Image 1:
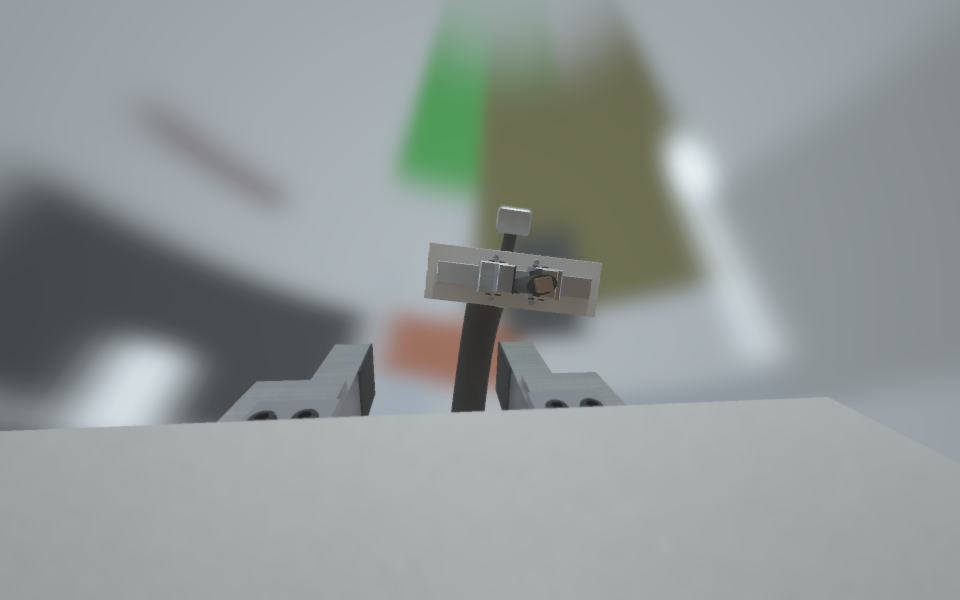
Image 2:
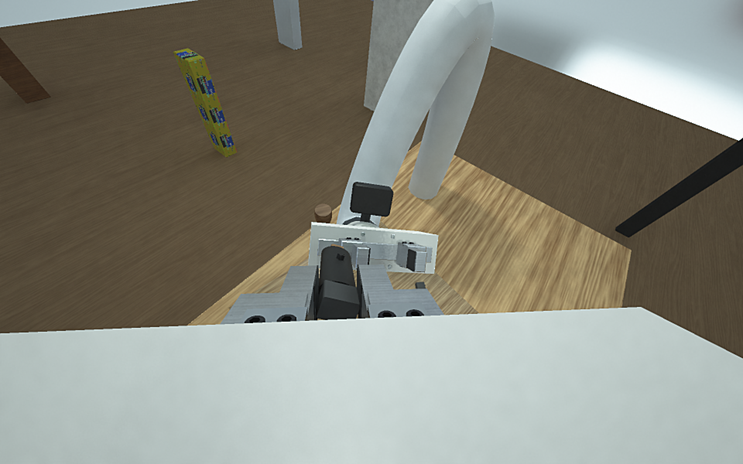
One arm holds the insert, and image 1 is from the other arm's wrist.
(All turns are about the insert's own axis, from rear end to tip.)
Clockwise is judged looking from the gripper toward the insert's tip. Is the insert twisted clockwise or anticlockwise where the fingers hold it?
clockwise
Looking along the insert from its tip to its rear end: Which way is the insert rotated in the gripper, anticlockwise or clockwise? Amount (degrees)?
anticlockwise, 17.2 degrees
